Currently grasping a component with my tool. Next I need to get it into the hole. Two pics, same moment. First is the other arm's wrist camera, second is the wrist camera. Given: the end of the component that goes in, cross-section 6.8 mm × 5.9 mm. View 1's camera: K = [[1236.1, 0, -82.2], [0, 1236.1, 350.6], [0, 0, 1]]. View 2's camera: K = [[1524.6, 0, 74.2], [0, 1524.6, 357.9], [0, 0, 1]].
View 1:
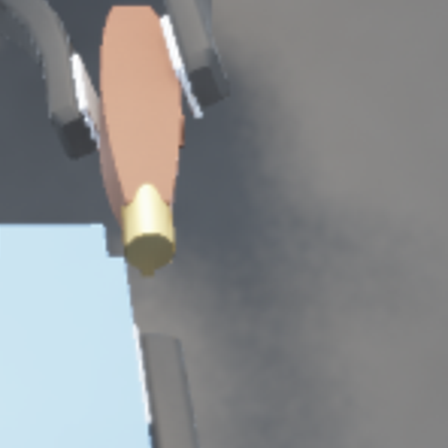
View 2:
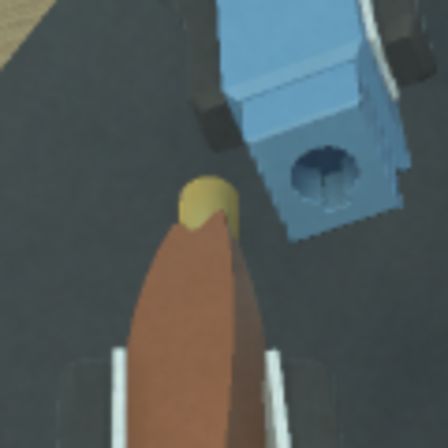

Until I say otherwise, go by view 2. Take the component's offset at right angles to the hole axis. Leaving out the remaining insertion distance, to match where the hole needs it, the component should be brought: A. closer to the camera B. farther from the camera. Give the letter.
A
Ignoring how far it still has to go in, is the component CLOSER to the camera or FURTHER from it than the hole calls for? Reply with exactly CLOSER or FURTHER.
FURTHER
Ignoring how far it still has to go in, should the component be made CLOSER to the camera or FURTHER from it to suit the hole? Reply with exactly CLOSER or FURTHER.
CLOSER
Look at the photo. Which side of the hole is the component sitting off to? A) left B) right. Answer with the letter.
A
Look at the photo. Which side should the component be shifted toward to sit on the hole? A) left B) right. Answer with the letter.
B
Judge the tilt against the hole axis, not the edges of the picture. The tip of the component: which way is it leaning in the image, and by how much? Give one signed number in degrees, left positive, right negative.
-3°
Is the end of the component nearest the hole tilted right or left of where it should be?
right
